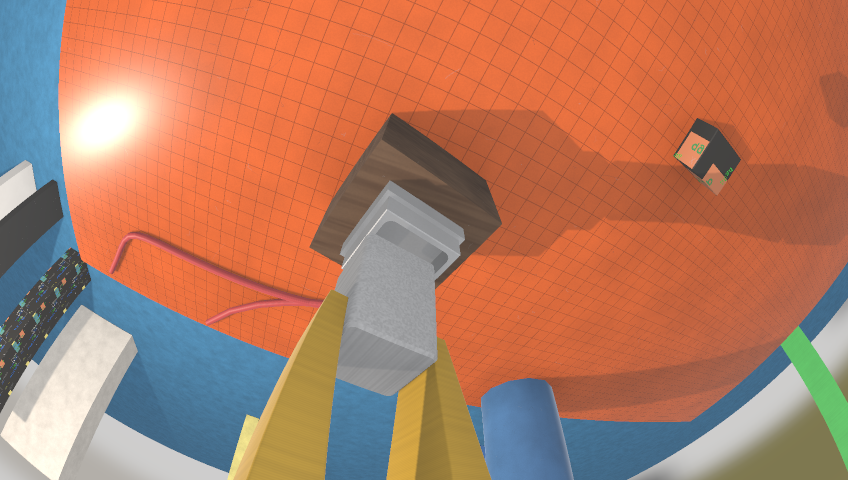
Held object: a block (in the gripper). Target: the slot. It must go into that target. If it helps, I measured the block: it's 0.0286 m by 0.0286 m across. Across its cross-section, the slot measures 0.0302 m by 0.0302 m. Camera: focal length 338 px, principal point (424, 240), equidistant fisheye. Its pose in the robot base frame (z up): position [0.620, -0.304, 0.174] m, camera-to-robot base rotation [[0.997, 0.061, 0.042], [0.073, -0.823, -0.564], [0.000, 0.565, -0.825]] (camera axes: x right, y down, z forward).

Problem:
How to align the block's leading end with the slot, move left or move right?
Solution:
right
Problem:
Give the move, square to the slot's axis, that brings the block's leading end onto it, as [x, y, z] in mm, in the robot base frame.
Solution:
[5.1, -1.2, 0.0]
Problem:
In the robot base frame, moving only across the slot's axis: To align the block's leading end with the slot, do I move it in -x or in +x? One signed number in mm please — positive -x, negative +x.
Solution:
-5.1
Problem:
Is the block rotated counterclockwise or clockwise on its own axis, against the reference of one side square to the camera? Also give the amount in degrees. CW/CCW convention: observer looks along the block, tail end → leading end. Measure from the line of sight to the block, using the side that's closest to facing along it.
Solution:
24° clockwise
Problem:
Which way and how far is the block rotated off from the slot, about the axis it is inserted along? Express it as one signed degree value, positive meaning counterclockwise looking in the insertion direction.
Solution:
+3°
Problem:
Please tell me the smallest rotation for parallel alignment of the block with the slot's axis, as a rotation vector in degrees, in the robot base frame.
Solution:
[0, 0, 0]
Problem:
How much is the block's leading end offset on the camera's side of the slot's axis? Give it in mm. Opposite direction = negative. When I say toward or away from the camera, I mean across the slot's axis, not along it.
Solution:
0.8
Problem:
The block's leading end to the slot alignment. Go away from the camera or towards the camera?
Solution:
away
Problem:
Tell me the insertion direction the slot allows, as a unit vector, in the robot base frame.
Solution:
[0.00, 0.00, -1.00]
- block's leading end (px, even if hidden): (384, 273)
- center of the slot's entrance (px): (399, 262)
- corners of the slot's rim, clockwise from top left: (388, 217), (451, 256), (408, 300), (348, 268)
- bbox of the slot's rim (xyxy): [348, 217, 451, 300]
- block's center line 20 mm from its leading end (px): (379, 311)
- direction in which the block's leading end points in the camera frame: [0.00, -0.57, 0.82]
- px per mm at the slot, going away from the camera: 1.9
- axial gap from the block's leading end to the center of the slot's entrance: 8.5 mm
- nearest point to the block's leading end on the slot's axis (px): (397, 276)
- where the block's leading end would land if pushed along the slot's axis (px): (386, 259)
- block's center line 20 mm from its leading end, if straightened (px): (379, 311)
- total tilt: 0°
